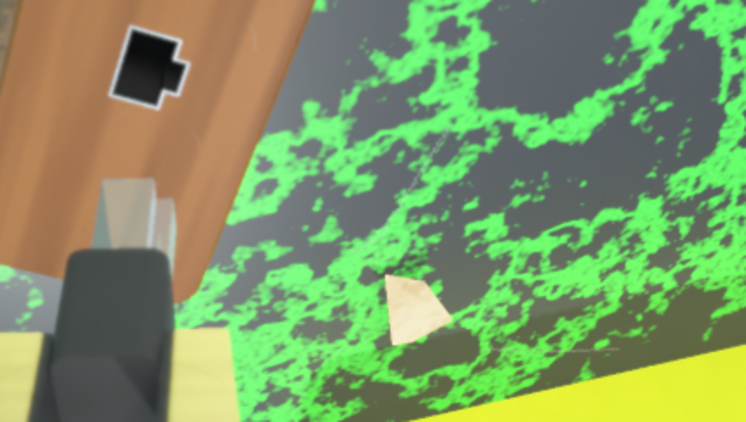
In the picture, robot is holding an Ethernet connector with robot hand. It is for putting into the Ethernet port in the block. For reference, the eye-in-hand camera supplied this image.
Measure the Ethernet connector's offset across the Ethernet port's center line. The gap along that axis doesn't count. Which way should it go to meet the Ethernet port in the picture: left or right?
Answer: Left

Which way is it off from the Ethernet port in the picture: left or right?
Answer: Right

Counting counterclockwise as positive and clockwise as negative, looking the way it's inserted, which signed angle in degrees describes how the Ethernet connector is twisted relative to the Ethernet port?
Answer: 20°

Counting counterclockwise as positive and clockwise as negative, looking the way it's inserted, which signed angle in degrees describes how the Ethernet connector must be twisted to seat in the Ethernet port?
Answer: -20°
